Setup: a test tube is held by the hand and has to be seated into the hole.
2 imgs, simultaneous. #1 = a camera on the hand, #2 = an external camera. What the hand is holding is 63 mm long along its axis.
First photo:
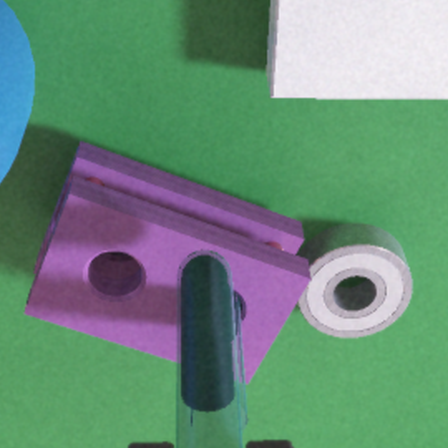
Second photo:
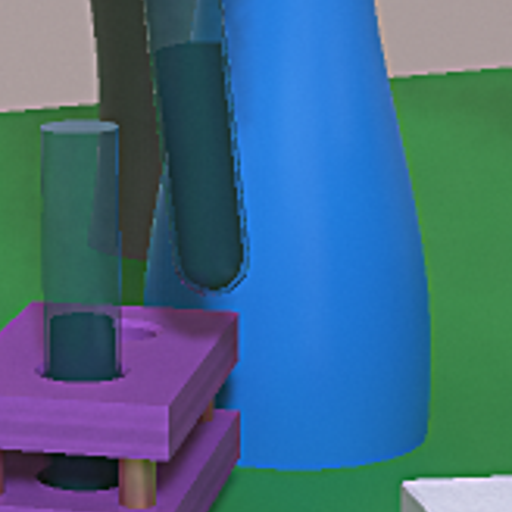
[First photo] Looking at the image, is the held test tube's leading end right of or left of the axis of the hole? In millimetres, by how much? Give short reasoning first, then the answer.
Tip at (204, 260), hole at (114, 276)
Gap along the axis ≈ 9.5 mm
Pushed straight in, it lands at (203, 234)
Its miss has a component of 86.5 px right
Scale that way ≈ 4.82 px/mm
Offset = 86.5 / 4.82 = 17.9 mm
So: 17.9 mm right
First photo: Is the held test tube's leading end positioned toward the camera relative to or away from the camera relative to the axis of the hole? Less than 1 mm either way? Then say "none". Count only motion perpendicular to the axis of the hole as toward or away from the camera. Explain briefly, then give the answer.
The first photo: tip at (204, 260), hole at (114, 276)
The second photo: tip at (215, 293), hole at (118, 329)
Let g be the gap along the axis, d the offset away from the first photo's camera, and s the offset to the right in the first photo
s ≈ 18.0 mm
In the first photo it looks -5.2 mm out along the axis: 0.57 g + 0.82 d - 0.06 s = -5.2
In the second photo it looks 5.1 mm out along the axis: 0.97 g - 0.03 d - 0.24 s = 5.1
Solving: g = 9.4 mm, d = -11.5 mm
So: Toward
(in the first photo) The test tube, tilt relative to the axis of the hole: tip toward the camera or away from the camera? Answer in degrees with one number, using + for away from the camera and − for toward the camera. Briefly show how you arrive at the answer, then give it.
If it were straight, the test tube would be seen about 34° from end-on
It's seen about 40° from end-on
Its back end leans 40 - 34 = 6° away from the camera, so its tip points toward the camera
So: -6
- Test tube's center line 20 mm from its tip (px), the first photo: (206, 331)
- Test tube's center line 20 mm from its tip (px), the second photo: (199, 155)
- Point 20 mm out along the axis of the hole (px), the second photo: (117, 198)
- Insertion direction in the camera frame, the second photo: [0.03, 0.99, 0.16]
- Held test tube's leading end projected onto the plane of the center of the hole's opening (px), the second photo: (215, 358)
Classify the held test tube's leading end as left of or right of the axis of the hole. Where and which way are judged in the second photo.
Right
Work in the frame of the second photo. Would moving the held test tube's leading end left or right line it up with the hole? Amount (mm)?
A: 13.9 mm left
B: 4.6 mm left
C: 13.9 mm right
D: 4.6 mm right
A
